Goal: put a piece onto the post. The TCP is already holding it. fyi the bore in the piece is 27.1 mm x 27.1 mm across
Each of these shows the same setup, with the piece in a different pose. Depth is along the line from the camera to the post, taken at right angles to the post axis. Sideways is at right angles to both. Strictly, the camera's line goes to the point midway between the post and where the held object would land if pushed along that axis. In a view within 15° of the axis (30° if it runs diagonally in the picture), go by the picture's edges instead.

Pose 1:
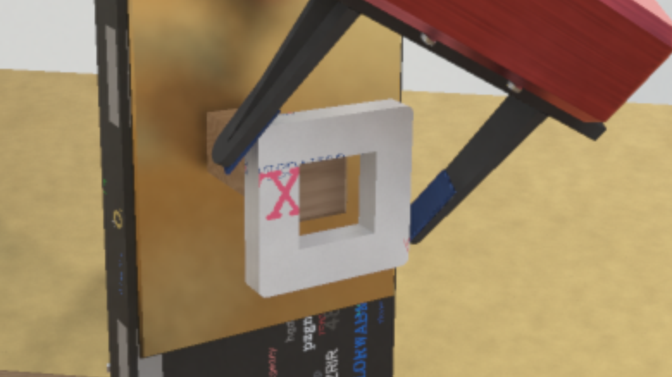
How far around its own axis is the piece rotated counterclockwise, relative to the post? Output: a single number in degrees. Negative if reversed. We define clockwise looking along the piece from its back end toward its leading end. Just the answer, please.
0
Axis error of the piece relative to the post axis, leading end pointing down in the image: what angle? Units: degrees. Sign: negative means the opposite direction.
0
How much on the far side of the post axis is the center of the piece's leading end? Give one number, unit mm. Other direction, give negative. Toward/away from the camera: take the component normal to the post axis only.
-2.4
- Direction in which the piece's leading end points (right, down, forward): [-0.56, -0.24, 0.80]

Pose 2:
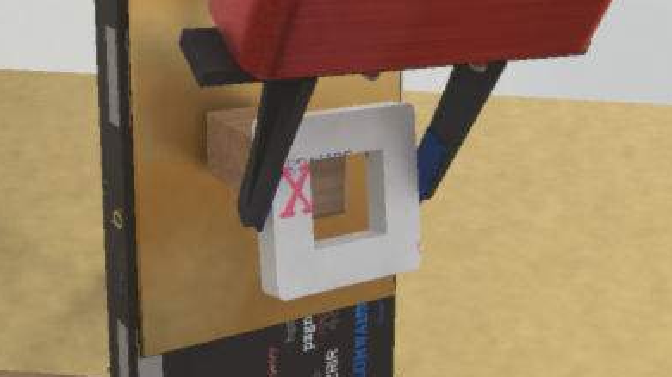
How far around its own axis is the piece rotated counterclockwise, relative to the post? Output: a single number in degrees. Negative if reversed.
-1
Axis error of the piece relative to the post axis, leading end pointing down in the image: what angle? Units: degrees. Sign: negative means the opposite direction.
10
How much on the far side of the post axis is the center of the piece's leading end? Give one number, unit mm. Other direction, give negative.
-0.2
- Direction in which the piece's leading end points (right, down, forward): [-0.61, -0.06, 0.79]

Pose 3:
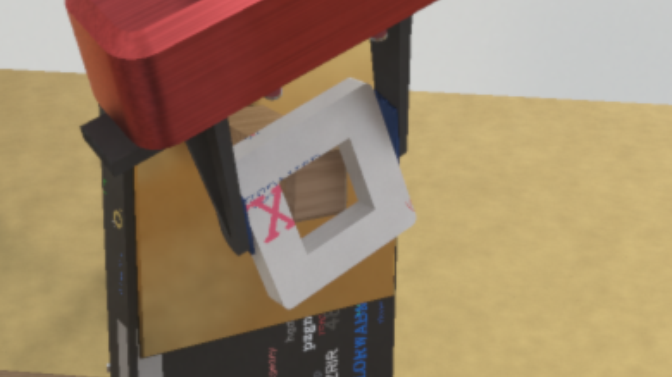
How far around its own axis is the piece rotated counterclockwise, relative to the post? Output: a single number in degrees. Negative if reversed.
21
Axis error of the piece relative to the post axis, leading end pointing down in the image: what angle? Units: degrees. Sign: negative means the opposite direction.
2
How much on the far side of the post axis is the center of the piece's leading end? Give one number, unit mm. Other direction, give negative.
-3.8
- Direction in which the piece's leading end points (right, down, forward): [-0.59, -0.21, 0.78]
